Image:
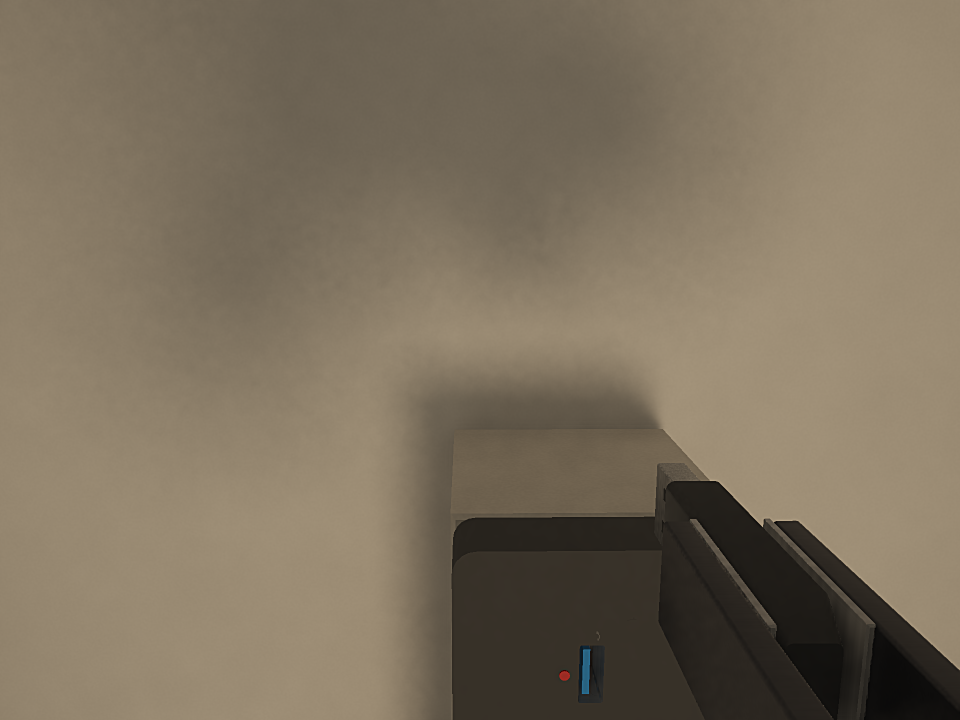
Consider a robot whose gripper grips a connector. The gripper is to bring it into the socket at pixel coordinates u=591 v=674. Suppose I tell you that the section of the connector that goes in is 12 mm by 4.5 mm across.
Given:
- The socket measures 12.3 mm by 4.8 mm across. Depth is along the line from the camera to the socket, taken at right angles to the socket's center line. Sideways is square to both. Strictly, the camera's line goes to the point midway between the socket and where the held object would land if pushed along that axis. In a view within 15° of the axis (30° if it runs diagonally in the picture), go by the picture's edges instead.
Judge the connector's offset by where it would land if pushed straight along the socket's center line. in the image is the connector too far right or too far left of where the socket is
too far right
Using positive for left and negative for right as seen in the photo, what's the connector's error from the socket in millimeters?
-24.5 mm
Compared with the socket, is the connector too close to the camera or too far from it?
Too close
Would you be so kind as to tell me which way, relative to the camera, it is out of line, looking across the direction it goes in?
Toward the camera
